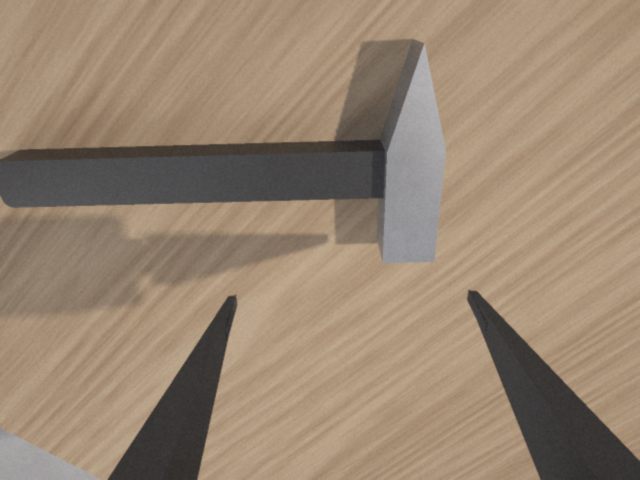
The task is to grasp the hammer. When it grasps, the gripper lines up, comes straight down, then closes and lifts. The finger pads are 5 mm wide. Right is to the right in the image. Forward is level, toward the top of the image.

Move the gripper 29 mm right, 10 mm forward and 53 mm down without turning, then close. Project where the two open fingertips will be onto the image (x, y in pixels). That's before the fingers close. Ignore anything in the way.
(310, 221) and (498, 217)

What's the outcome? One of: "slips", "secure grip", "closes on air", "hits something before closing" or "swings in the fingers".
secure grip
